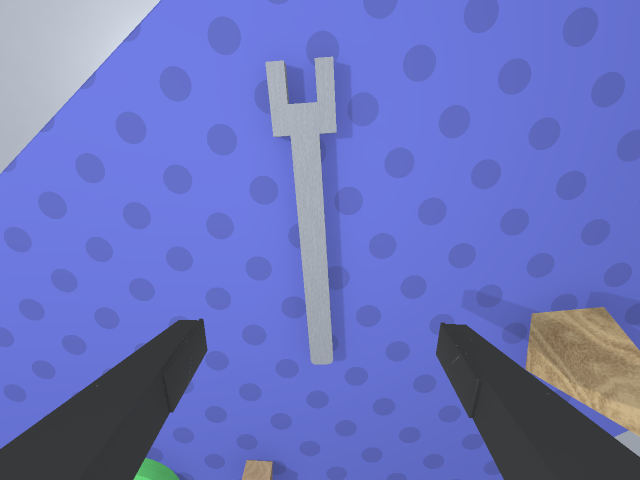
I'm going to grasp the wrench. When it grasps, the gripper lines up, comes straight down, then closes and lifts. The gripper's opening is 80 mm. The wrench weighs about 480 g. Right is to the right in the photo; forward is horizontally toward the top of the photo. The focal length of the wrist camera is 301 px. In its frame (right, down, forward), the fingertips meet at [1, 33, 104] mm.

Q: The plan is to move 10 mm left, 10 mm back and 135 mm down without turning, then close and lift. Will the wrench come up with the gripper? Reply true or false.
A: true

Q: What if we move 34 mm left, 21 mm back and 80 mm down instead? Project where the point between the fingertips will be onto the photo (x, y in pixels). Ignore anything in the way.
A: [267, 286]

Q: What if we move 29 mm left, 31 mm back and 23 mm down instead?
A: [258, 363]

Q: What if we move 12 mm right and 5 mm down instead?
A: [355, 328]

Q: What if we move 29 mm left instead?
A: [237, 335]

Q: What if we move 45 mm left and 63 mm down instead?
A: [239, 264]

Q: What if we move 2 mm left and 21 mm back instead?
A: [316, 385]

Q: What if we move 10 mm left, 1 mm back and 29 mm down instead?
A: [299, 297]

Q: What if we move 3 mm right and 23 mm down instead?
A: [329, 302]
